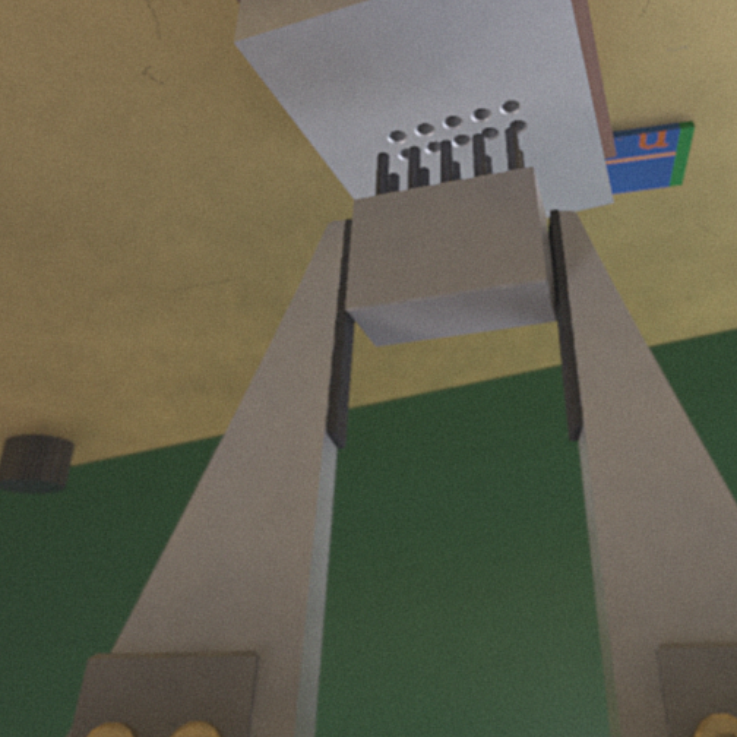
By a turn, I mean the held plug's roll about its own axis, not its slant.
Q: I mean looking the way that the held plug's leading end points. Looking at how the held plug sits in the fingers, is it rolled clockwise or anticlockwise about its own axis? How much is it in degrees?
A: 11 deg anticlockwise

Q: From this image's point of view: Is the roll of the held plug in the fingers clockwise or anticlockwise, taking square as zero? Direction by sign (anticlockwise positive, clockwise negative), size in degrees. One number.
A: 11
